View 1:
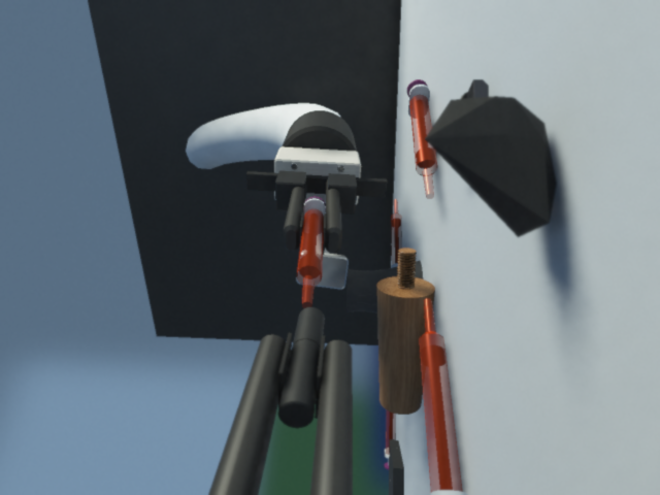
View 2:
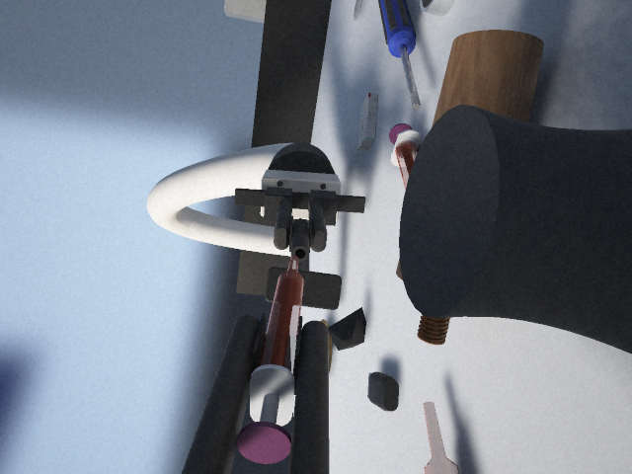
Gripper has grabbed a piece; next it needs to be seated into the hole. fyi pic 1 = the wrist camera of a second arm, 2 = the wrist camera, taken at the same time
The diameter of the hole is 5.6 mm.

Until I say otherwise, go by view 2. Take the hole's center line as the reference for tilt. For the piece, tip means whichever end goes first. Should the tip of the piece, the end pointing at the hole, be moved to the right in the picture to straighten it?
No
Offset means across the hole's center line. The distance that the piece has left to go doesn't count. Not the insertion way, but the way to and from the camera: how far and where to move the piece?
1 mm farther from the camera
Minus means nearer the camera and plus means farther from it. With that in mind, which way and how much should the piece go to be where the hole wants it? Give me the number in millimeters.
+1 mm
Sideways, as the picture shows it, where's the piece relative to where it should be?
Too far left
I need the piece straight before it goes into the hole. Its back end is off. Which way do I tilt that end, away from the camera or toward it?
Toward the camera.
